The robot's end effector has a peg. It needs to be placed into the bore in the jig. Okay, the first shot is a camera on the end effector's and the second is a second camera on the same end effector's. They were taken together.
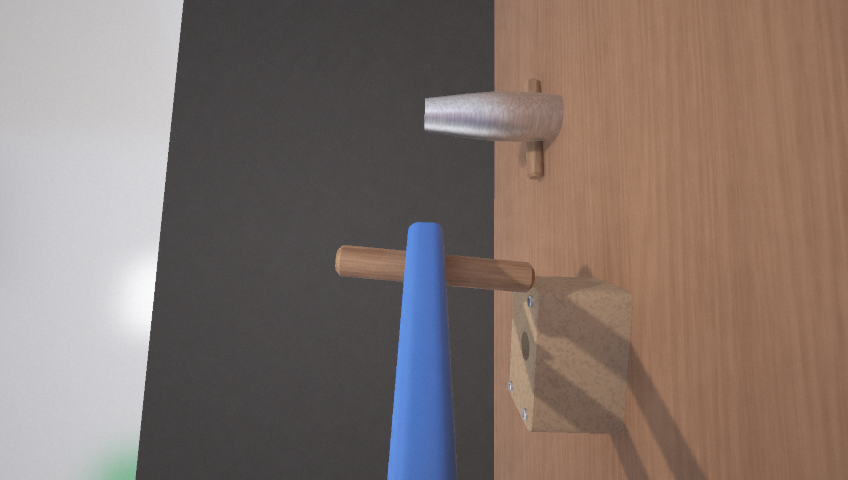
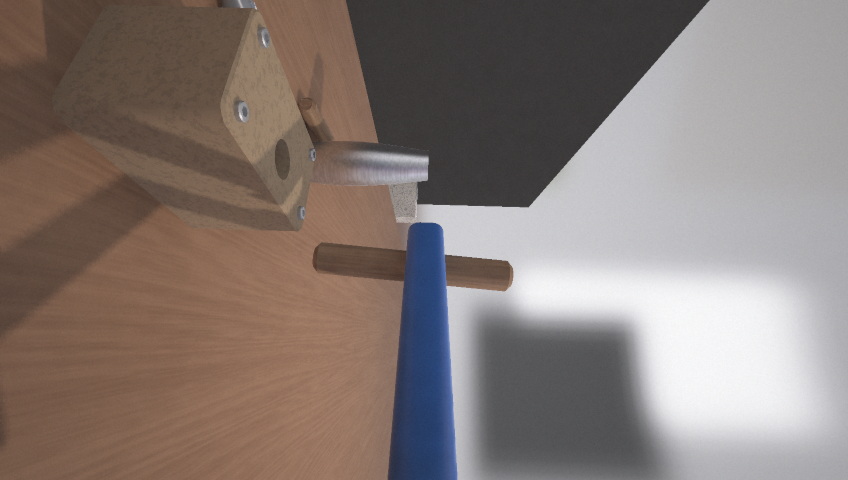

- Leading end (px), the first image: [531, 277]
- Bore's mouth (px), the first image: [525, 345]
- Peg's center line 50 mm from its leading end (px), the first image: [387, 264]
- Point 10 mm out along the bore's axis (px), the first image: [500, 345]
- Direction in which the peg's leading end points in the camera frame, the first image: [0.99, 0.09, 0.05]
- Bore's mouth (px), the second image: [282, 159]
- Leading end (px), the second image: [315, 257]
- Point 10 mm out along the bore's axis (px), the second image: [318, 160]
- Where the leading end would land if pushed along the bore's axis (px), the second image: [303, 256]
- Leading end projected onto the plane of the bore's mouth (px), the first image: [543, 278]
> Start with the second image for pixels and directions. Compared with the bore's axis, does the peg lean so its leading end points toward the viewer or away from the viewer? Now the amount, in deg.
Toward, 2.7 degrees
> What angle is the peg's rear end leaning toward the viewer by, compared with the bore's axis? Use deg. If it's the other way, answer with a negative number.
-2.7
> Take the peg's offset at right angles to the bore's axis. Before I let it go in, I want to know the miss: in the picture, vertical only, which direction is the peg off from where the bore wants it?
Down
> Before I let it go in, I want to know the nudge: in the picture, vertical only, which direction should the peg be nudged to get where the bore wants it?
Up
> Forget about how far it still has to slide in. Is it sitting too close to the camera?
No
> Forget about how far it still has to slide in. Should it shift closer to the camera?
Yes
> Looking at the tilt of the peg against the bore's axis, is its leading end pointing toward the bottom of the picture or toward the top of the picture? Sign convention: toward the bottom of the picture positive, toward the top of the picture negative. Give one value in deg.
-4.3
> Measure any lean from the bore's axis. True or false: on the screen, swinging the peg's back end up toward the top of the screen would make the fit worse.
False
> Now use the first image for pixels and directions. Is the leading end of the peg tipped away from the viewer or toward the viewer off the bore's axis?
Away
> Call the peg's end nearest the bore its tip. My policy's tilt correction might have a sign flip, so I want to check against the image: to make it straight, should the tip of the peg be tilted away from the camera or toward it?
The tip should be tilted toward the camera.
